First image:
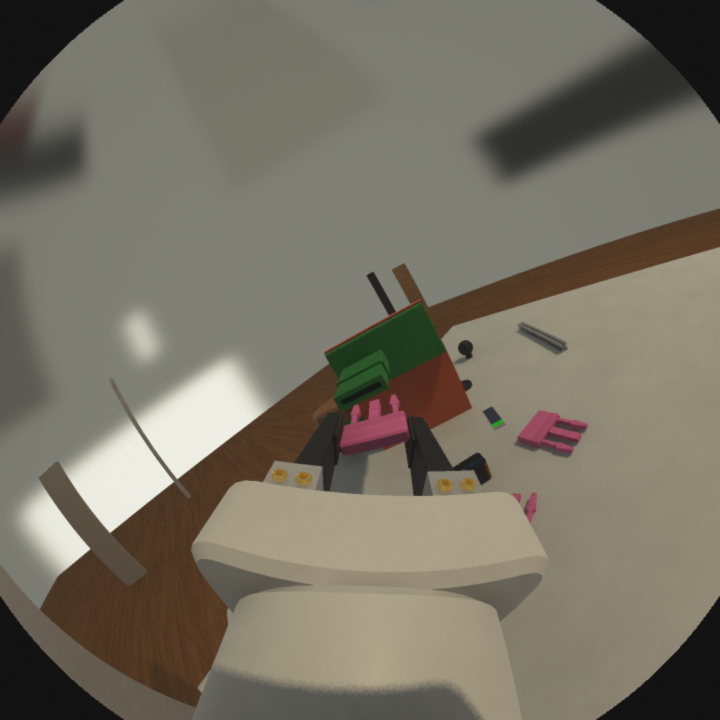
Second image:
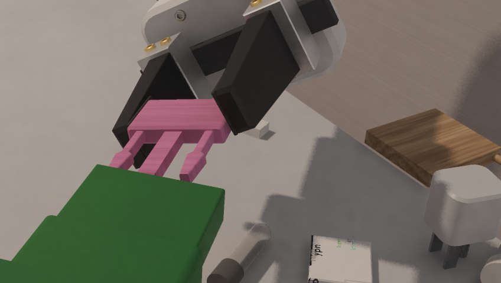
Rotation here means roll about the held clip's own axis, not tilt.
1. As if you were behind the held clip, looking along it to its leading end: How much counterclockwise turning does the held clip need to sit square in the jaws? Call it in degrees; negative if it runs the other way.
-20

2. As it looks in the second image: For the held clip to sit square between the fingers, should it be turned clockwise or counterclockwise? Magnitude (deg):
Counterclockwise, 20°
